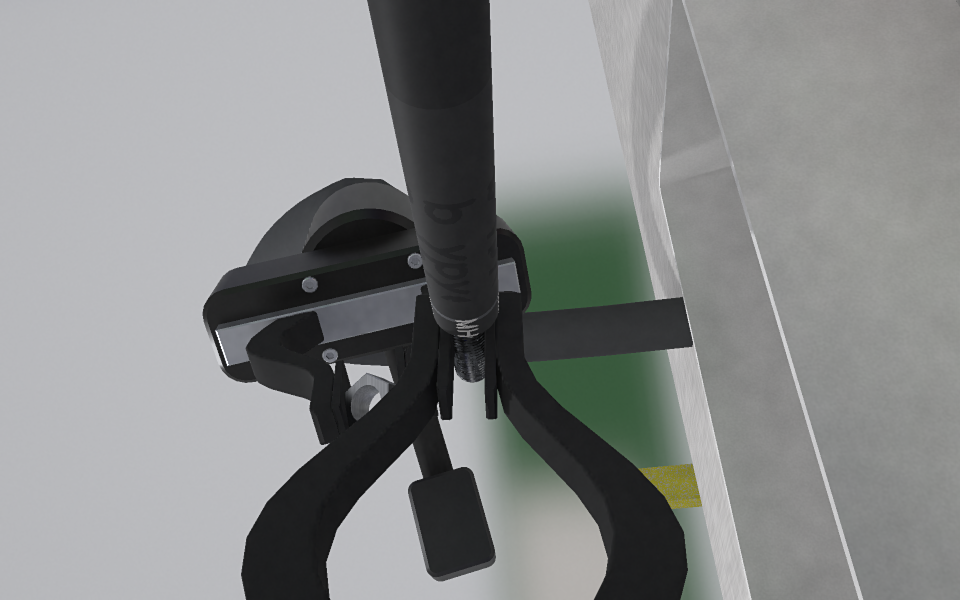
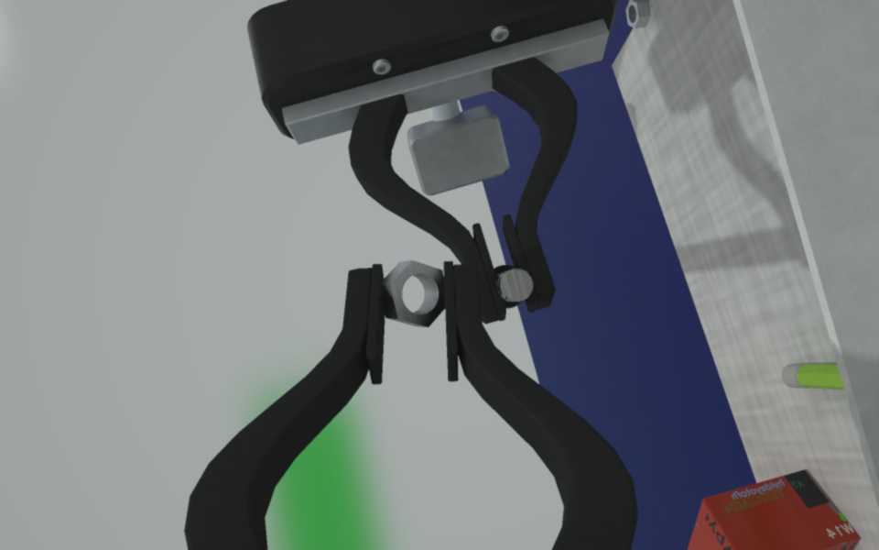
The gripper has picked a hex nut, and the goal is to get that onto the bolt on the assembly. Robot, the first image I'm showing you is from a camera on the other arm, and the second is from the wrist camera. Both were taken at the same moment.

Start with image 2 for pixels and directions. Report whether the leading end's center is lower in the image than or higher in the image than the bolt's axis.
Lower

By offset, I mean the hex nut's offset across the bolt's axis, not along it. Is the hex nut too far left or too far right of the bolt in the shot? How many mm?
Left, 25 mm

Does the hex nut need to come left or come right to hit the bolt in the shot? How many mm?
Right, 25 mm

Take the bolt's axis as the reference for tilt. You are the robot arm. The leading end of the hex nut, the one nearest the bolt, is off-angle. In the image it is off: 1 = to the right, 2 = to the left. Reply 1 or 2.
2
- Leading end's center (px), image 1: [365, 403]
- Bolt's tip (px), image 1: [472, 366]
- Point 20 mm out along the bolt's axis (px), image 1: [476, 398]
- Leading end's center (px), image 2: [407, 294]
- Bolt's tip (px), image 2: [517, 285]
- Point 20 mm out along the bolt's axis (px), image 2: [527, 283]
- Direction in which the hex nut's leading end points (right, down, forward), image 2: [-0.47, 0.03, 0.88]
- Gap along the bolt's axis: 9 mm
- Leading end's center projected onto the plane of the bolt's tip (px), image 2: [409, 294]
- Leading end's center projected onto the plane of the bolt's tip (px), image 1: [358, 389]

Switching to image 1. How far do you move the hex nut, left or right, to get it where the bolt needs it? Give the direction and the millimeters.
25 mm right
